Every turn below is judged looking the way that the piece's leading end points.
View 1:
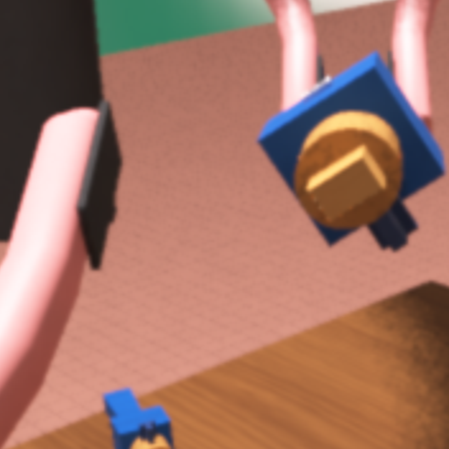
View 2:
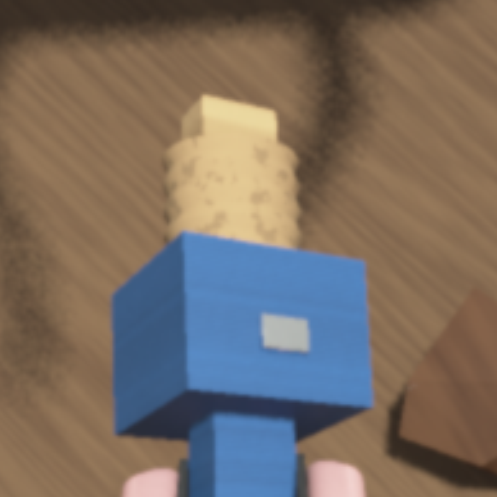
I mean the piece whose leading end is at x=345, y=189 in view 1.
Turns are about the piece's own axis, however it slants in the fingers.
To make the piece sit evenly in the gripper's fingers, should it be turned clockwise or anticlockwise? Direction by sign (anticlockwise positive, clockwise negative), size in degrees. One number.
29.3
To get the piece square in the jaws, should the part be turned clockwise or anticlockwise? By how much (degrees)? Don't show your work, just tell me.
Anticlockwise, 29.3 degrees
